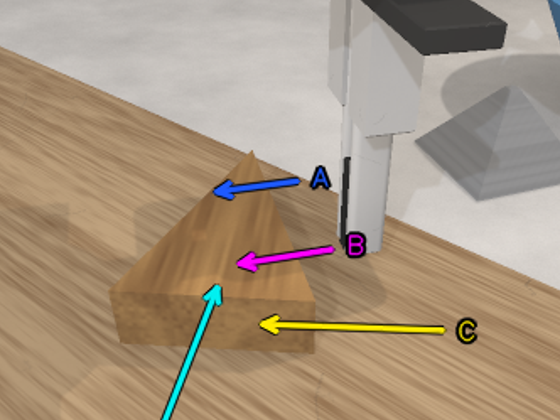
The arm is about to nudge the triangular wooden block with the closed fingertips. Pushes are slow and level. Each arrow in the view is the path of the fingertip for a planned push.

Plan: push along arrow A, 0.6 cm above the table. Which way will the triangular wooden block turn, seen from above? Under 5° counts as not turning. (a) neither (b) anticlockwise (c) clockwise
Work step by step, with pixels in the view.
The push goes from (297, 181) to (217, 191).
In the view, it goes mostly left.
The center of mass is at (230, 262). Projected to the push's height, it's at (231, 274).
The push's line passes above the center of mass.
Pushing left, above the center of mass, turns it counterclockwise.
Answer: b
